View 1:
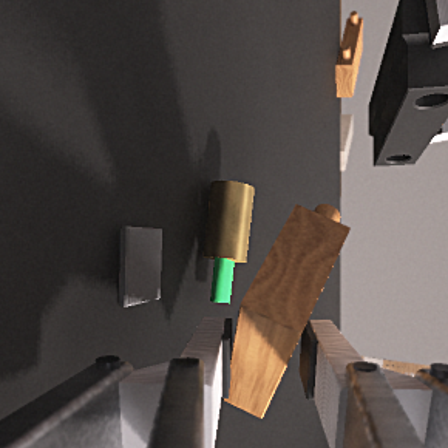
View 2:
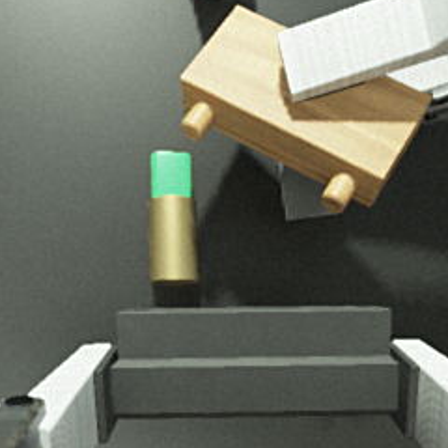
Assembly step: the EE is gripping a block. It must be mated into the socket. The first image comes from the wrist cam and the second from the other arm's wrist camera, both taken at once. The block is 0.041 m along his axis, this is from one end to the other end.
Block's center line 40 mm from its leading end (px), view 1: [254, 371]
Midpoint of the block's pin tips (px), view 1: [309, 262]
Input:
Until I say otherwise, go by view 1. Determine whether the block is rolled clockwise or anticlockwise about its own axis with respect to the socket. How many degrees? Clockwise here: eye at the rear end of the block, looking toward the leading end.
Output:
Clockwise, 7°
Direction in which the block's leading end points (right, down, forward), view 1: [0.41, -0.80, 0.44]
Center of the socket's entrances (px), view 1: [412, 135]
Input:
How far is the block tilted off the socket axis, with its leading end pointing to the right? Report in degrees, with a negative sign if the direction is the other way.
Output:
18
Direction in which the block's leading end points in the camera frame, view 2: [-0.51, 0.81, -0.28]
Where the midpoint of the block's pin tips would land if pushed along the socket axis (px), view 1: [307, 137]
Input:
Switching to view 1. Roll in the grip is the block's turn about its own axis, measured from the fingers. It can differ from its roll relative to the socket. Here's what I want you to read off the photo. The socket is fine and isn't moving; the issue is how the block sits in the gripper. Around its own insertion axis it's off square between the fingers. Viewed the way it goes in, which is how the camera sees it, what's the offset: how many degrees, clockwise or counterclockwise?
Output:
6 degrees clockwise
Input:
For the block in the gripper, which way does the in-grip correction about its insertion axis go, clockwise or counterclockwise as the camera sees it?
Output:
counterclockwise
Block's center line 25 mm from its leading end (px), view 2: [302, 105]
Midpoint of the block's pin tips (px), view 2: [259, 168]
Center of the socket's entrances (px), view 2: [252, 308]
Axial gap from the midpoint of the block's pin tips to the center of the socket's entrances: 37.4 mm
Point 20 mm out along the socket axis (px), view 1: [412, 202]
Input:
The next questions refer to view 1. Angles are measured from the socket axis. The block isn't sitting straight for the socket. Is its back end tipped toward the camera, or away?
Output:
Toward
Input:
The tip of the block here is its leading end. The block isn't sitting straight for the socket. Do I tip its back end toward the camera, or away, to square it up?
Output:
Away
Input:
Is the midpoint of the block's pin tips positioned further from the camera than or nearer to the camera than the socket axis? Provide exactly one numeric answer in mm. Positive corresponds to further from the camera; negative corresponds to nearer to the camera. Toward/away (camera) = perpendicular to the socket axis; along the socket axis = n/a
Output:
-6.9
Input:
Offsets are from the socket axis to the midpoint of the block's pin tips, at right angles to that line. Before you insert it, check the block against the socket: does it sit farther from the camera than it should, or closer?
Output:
Closer
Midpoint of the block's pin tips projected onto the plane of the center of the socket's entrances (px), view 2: [260, 303]
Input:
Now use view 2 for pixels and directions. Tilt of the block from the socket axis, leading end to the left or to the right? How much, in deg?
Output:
Left, 31°
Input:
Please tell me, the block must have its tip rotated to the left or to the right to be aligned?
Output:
To the right.
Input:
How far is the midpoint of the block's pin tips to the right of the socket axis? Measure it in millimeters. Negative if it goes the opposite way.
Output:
2.0
